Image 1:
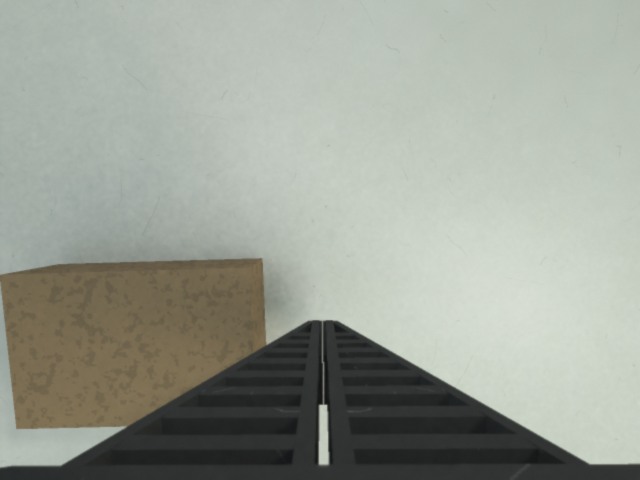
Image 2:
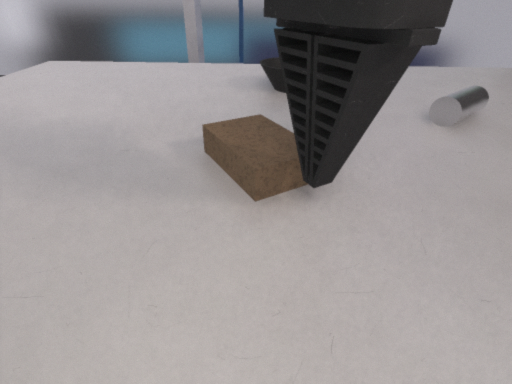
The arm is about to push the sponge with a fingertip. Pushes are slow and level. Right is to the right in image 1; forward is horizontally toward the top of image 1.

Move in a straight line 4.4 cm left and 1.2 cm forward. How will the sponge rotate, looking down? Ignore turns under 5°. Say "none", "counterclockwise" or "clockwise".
counterclockwise

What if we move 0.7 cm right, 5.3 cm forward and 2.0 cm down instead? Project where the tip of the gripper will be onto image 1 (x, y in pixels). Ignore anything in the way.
(338, 209)

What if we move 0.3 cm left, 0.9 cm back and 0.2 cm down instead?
(316, 359)
